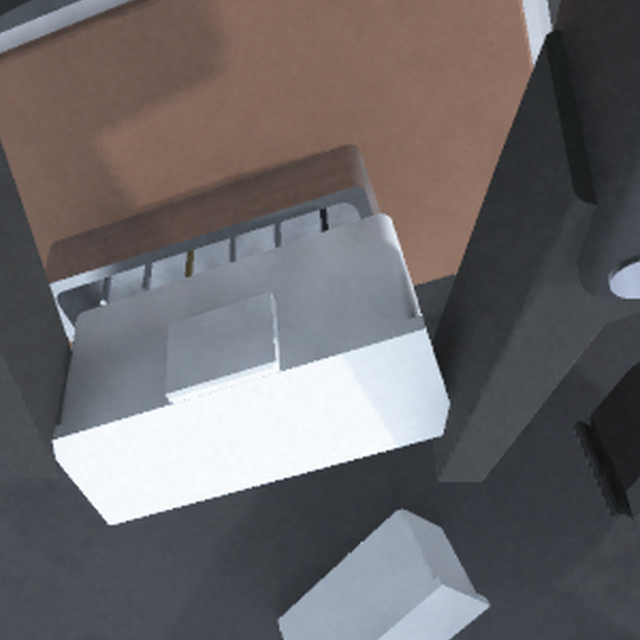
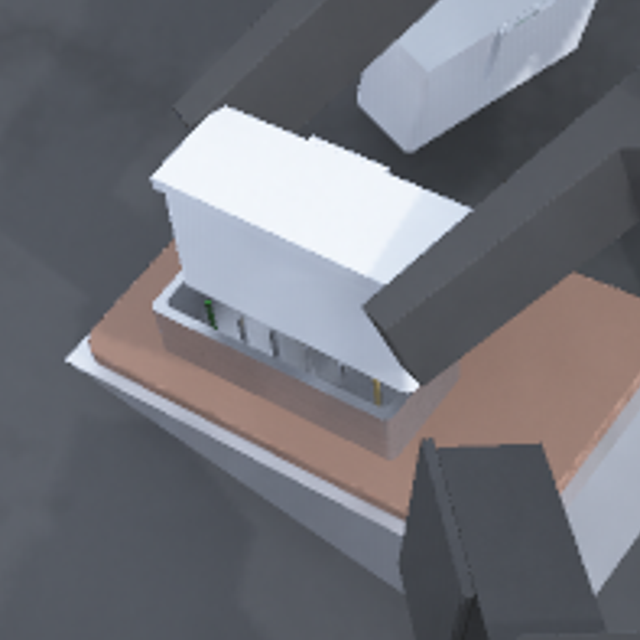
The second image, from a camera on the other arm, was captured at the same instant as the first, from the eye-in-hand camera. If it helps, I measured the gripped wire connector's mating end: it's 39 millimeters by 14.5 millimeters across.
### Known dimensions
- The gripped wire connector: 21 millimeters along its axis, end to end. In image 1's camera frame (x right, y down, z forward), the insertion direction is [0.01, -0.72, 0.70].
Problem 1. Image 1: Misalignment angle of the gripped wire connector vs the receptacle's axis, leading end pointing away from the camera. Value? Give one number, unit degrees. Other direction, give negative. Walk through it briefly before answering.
If it were straight, the gripped wire connector would be seen about 40° from end-on
It's seen about 39° from end-on
Its rear end leans 40 - 39 = 1° nearer to the camera, so its leading end points further from the camera
Answer: 1
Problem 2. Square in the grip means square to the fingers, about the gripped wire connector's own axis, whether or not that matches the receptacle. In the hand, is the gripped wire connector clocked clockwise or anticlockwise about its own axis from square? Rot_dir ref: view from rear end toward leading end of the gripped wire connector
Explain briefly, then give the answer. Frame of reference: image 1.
Across its leading end, its midline runs from x=101, y=355 to x=404, y=258
Square in the fingers, that would run from x=83, y=310 to x=407, y=307
So it's rolled about 22° anticlockwise
Answer: Anticlockwise
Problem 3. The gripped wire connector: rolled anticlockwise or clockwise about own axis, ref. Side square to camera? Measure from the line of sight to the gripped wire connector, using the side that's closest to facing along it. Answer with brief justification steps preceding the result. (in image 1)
Across its leading end, its midline runs from x=101, y=355 to x=404, y=258
Square to the camera, that would run from x=84, y=315 to x=408, y=302
So it's rolled about 19° anticlockwise
Answer: Anticlockwise
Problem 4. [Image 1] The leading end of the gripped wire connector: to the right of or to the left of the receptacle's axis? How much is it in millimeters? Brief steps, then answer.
Leading end at x=246, y=309, receptacle at x=219, y=294
Gap along the axis ≈ 5.1 mm
Pushed straight in, it lands at x=247, y=282
Its miss has a component of 27.2 px to the right
Scale that way ≈ 8.02 px/mm
Offset = 27.2 / 8.02 = 3.4 mm
Answer: Right, 3.4 mm
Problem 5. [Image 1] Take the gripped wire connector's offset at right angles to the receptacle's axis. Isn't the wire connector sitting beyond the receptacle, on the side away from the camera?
No
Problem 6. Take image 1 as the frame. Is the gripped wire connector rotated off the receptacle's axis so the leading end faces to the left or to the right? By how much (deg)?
Left, 2°
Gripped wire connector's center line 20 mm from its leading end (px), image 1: x=251, y=430
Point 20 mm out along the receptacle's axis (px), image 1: x=213, y=409
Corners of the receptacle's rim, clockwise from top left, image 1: x=51, y=294, x=353, y=199, x=387, y=295, x=107, y=375
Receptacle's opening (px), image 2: x=299, y=318
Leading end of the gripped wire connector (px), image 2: x=321, y=302
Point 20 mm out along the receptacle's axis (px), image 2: x=282, y=219
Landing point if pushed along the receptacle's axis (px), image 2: x=324, y=326
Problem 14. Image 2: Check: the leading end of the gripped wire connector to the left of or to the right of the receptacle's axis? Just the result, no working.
Right
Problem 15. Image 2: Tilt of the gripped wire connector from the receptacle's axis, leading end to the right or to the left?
Left
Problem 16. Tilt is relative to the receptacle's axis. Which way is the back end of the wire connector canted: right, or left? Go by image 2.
It's canted right.
